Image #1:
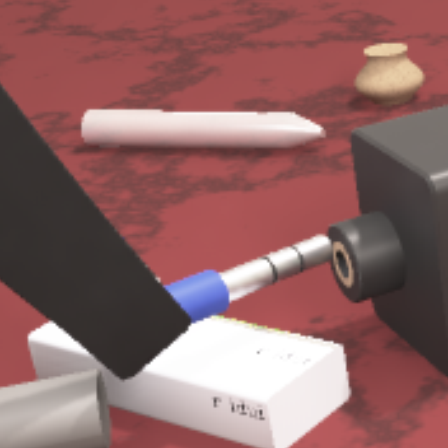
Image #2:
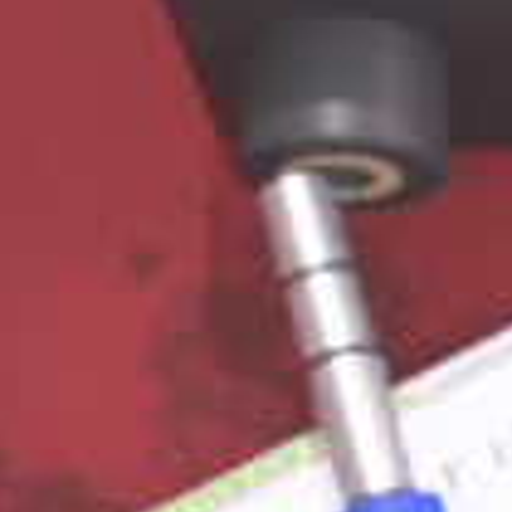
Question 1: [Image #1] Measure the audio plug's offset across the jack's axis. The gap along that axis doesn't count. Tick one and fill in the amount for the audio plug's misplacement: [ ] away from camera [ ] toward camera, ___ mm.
Away from camera, 1.8 mm

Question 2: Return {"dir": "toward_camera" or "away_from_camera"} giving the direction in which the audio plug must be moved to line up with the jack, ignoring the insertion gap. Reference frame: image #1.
{"dir": "toward_camera"}

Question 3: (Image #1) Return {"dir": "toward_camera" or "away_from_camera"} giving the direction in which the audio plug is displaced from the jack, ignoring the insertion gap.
{"dir": "away_from_camera"}

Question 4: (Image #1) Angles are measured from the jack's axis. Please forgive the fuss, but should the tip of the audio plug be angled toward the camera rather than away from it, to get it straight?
Yes

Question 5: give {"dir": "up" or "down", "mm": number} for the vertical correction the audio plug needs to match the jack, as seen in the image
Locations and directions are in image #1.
{"dir": "down", "mm": 4.7}

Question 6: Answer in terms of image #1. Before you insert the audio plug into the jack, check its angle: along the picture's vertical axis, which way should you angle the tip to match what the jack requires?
Down

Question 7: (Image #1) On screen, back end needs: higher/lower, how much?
Higher, 4.3°
